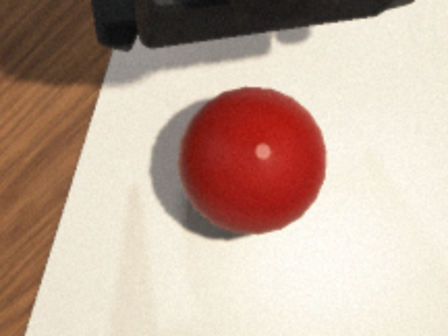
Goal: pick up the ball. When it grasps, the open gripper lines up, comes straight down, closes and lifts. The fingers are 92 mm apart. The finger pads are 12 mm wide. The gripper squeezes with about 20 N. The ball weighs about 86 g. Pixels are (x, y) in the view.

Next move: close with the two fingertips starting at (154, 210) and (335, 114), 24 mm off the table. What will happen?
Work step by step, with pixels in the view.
Way in: clear.
The fingers overlap it by 41 mm from their tips.
Width at the pads: 64 mm
Once gripped, the pads press on it head-on.
Weight: about 86 g
Center of mass: (251, 160), 1 mm horizontally from the middle of where it's gripped
The pads can hold that.
Answer: It's held firmly, and lifts cleanly.
